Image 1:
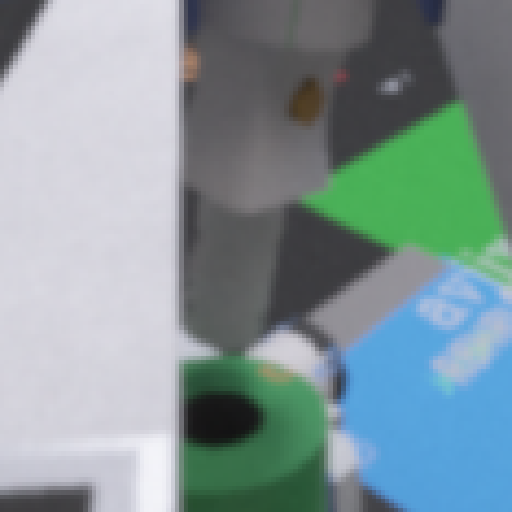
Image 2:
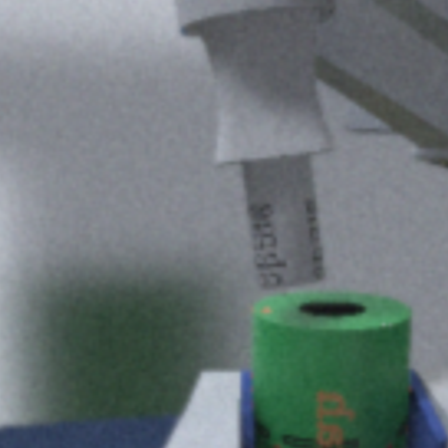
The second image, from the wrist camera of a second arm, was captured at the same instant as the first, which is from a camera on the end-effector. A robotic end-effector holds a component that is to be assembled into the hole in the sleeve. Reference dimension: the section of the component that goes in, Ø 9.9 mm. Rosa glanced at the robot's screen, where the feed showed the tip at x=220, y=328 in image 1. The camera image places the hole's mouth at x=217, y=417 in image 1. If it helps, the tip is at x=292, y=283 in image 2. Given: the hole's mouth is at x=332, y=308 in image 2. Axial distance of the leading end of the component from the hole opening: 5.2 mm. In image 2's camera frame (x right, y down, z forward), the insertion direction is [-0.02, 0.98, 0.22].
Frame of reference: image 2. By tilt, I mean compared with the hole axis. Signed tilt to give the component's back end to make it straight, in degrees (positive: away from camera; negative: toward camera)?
-6°
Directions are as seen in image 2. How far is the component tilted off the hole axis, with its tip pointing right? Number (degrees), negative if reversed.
8
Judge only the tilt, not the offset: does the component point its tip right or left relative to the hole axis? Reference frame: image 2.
Right
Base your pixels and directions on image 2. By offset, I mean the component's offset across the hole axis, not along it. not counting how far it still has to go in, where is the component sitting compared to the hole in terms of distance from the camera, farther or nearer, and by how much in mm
nearer, 6 mm
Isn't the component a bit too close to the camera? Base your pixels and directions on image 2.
Yes
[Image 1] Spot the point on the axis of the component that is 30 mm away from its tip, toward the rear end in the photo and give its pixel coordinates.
x=265, y=75
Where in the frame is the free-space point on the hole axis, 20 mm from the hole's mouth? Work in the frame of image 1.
x=217, y=237
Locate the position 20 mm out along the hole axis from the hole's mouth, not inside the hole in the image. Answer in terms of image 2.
x=334, y=176
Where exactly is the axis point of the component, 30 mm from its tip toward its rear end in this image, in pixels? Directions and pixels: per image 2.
x=264, y=72
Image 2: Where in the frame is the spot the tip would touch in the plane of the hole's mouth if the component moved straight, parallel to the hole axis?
x=291, y=318
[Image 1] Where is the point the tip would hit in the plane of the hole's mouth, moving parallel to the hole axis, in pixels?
x=220, y=372
